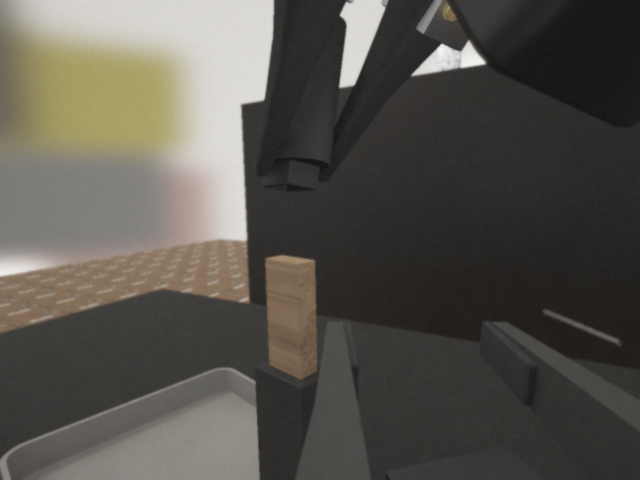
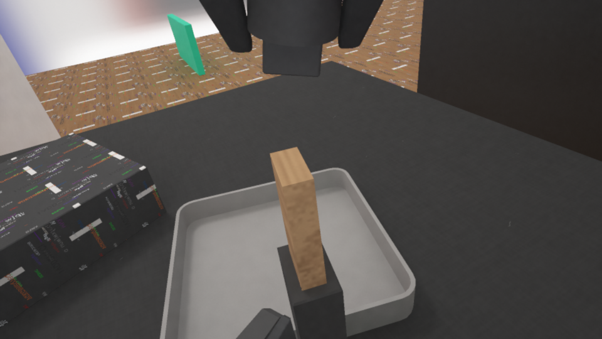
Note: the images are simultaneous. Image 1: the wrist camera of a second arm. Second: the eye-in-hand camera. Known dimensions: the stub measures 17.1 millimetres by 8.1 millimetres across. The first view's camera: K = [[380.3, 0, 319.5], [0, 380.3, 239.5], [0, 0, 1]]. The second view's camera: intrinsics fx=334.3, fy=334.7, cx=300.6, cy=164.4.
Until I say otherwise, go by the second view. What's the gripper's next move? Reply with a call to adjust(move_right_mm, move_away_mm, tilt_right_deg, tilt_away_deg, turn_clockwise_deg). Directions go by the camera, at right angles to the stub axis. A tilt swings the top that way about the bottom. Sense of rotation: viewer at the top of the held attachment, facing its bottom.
adjust(-4.2, -6.2, -11, -1, -14)
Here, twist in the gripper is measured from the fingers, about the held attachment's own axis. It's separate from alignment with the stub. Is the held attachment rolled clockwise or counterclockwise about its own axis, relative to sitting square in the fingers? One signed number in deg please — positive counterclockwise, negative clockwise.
-0.2
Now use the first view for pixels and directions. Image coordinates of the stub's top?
(289, 259)
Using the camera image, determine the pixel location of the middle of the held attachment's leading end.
(288, 188)
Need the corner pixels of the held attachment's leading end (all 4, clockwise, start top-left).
(260, 186), (287, 183), (318, 190), (288, 191)
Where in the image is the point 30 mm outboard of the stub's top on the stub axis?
(287, 174)
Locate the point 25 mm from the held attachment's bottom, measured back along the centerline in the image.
(296, 120)
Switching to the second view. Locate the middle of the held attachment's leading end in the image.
(291, 62)
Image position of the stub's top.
(290, 165)
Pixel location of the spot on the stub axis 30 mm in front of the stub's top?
(271, 51)
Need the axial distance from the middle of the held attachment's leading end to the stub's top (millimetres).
25.2 mm
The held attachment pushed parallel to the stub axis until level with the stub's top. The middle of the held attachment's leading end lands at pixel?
(303, 151)
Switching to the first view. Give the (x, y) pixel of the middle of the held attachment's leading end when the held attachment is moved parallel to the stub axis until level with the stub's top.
(290, 255)
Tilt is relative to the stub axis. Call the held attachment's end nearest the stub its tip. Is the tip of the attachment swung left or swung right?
It's swung left.
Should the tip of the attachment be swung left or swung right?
It should be swung right.
